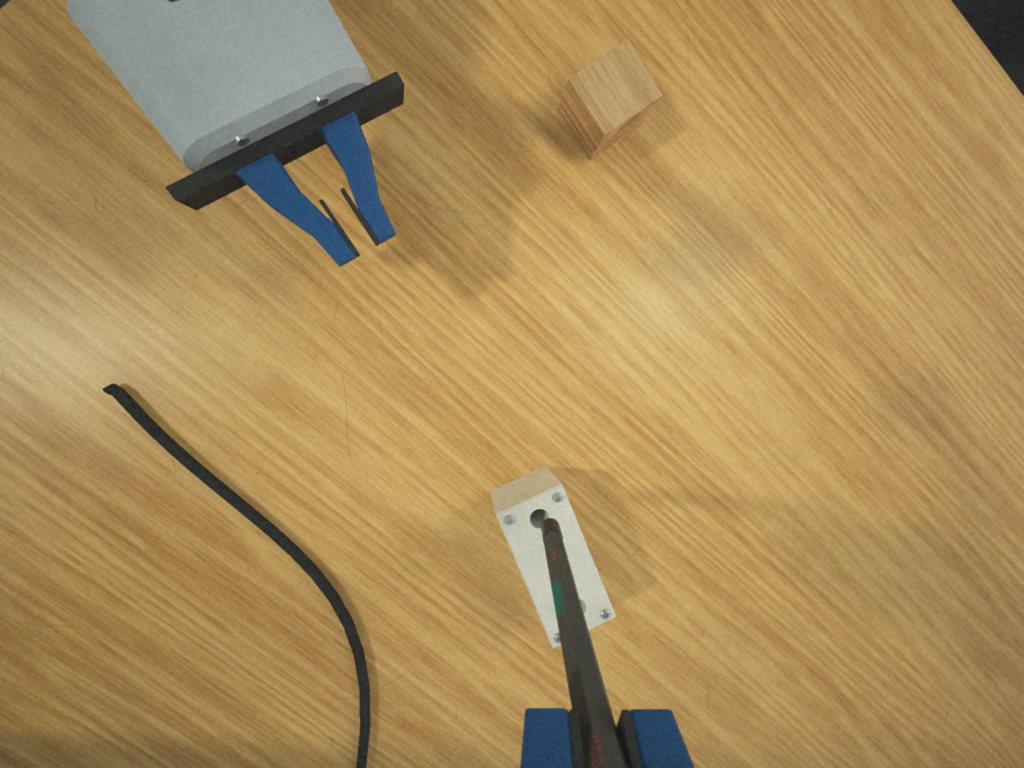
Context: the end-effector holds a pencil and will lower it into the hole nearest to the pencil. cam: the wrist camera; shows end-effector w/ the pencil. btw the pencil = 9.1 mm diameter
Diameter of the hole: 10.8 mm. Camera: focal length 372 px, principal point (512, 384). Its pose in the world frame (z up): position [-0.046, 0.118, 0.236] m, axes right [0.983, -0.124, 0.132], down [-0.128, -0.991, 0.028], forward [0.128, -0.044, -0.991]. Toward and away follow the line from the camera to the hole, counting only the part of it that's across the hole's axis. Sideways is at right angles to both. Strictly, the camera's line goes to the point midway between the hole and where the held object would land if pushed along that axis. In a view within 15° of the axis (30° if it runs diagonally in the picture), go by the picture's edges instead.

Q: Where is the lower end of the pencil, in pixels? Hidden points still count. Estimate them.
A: (550, 526)
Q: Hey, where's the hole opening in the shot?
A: (539, 518)
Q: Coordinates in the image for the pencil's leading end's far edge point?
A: (553, 532)
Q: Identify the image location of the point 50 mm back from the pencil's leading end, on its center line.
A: (564, 588)
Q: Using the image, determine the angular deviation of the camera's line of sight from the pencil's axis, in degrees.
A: 24°
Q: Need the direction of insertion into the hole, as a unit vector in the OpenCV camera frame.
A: [-0.13, -0.03, 0.99]
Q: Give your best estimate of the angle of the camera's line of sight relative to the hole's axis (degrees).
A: 24°
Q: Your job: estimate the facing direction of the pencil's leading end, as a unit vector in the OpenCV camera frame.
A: [0.00, -0.05, 1.00]
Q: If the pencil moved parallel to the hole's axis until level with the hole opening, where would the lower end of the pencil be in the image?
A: (539, 508)
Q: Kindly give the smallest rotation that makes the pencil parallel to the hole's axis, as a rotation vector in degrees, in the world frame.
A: [0, 8, 0]
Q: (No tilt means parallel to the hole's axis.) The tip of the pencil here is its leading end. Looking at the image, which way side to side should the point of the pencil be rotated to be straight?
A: Left
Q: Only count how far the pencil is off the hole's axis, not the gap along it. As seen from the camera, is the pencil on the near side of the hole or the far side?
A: near
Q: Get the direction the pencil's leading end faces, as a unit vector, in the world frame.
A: [0.14, 0.00, -0.99]
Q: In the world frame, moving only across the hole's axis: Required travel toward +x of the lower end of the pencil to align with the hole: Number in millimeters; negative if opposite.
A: -0.8
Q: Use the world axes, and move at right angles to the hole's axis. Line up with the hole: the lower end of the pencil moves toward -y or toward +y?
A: -y
